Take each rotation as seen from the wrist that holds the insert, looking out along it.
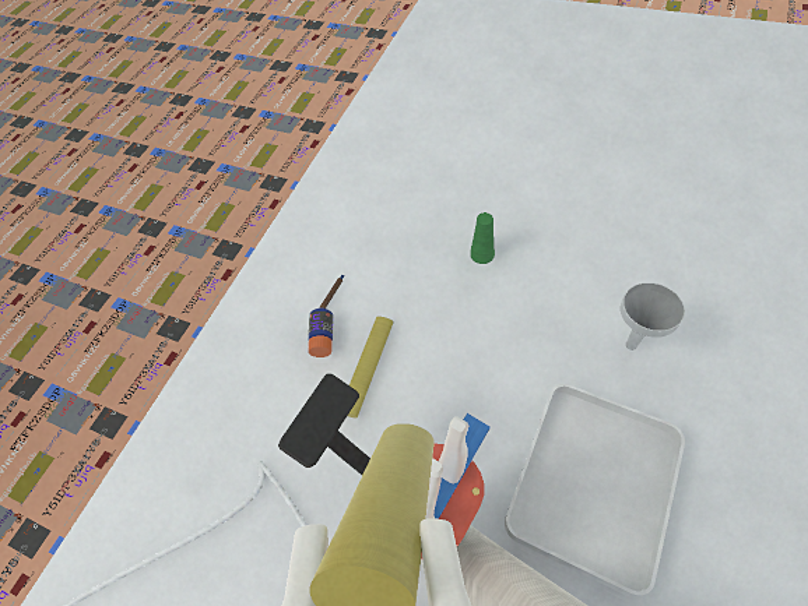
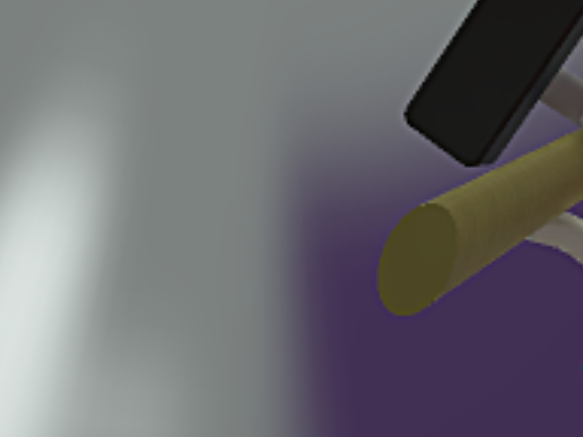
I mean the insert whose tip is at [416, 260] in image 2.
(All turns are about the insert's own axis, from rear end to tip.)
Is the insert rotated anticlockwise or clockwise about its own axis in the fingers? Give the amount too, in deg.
9° clockwise

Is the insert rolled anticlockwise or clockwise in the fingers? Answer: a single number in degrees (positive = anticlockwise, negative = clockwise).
-9
